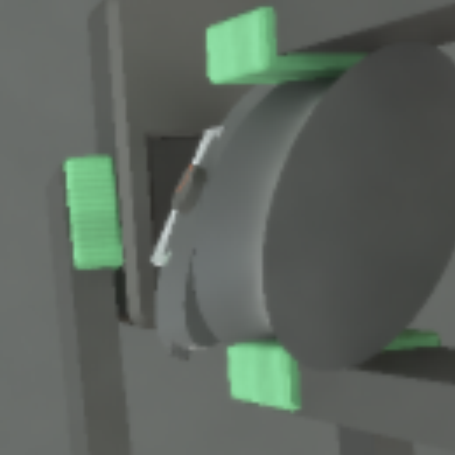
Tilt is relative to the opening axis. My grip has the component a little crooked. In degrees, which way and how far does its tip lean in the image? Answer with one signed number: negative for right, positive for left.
2°
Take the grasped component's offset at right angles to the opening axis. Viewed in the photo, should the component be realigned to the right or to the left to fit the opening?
Right
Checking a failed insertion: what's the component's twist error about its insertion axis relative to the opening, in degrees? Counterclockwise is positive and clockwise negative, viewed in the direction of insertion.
-28°
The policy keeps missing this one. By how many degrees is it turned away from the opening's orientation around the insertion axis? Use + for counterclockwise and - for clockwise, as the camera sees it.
-28°
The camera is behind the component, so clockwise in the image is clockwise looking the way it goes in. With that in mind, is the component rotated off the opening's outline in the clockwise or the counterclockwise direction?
It's rotated off in the clockwise direction.
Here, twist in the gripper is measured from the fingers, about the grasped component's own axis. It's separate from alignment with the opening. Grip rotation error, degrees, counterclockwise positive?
-28°
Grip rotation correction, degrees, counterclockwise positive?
+28°
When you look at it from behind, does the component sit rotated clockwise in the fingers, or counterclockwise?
clockwise
